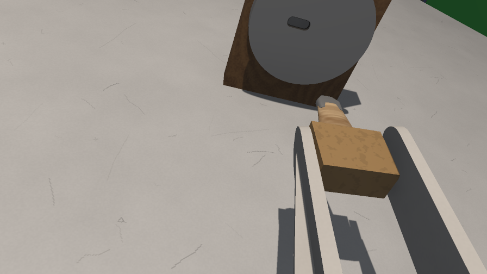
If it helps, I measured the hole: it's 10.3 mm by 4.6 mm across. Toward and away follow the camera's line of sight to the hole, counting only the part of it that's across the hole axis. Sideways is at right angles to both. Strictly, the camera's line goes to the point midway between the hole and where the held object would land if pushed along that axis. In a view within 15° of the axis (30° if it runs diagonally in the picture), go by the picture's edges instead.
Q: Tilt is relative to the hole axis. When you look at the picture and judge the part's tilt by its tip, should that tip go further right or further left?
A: The tip should go further right.
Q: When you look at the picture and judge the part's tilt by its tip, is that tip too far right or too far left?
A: The tip is too far left.
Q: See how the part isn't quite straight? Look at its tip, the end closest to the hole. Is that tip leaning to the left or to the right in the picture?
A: Left
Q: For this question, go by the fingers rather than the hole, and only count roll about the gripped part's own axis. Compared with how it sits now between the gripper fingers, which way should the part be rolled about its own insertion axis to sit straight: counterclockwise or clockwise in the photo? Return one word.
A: counterclockwise
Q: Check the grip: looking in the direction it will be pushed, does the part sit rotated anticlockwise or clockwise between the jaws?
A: It sits rotated clockwise between the jaws.
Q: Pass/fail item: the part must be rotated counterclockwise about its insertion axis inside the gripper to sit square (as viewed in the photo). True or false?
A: True
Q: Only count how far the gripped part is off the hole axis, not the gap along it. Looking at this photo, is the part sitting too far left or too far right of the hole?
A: It's sitting too far right.
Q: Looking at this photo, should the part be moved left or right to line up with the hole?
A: It should be moved left.
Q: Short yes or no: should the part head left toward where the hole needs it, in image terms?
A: Yes
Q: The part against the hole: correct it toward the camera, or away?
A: toward the camera
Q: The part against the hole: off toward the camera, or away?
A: away
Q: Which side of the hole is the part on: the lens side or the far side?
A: the far side
